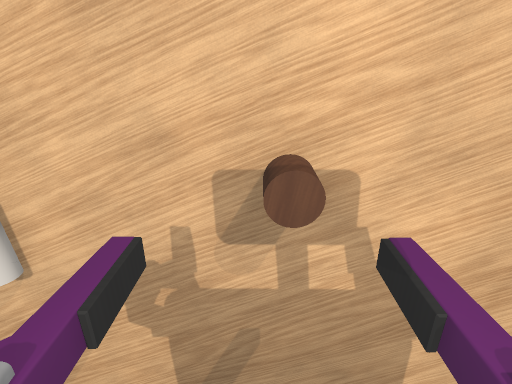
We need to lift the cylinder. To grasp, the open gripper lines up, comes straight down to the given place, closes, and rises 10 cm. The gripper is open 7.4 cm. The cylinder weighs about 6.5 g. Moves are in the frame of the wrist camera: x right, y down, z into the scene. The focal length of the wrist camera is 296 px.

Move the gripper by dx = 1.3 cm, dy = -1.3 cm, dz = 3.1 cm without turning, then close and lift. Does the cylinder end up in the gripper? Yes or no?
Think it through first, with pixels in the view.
Open fingertips: (202, 205) and (379, 206)
Their height above the table: 1.5 cm
Way in: clear.
The fingers overlap it by 0.9 cm from their tips.
Width at the pads: 2.3 cm
Once gripped, the pads press on it about 5° from head-on.
Weight: about 6.5 g
Center of mass: (291, 189), 0.7 cm horizontally from the middle of where it's gripped
The pads can hold that.
Answer: Yes

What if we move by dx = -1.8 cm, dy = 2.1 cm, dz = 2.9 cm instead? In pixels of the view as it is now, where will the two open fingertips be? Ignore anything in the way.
(128, 287) and (306, 288)
